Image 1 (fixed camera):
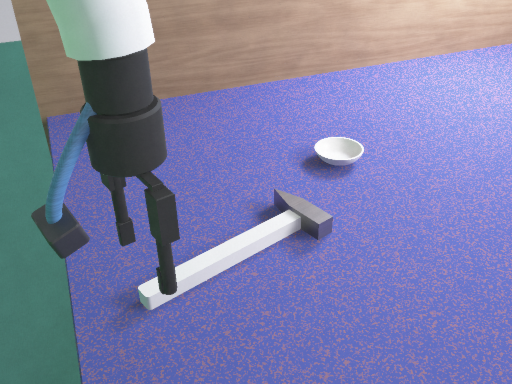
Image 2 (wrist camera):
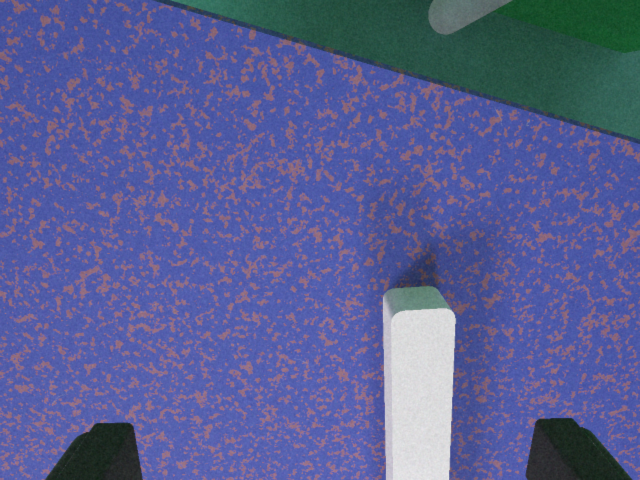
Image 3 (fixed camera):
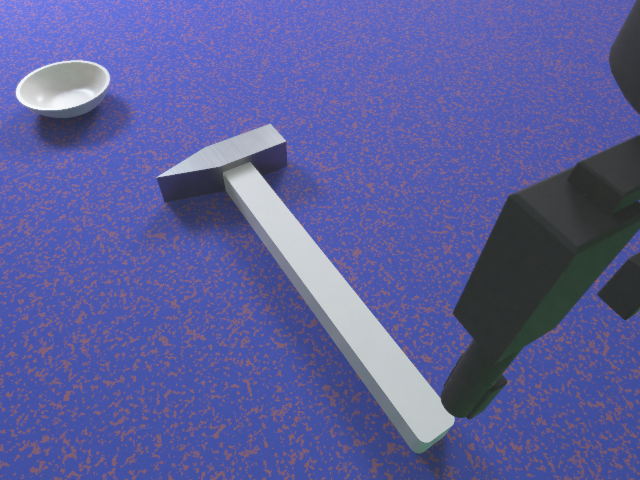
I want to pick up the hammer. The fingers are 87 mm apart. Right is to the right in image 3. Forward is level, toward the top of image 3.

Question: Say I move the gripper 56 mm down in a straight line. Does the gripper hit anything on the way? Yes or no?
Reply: No
